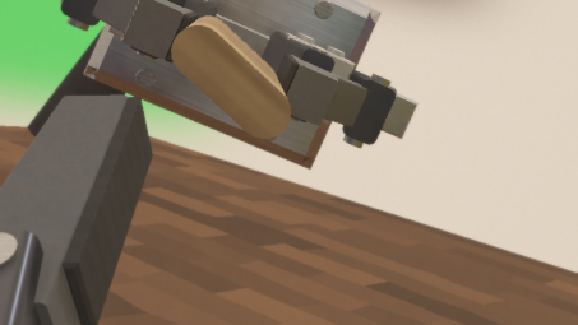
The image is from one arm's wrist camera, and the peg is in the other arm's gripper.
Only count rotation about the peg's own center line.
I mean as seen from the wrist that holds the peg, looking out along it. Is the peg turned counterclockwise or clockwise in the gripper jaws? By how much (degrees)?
counterclockwise, 20 deg
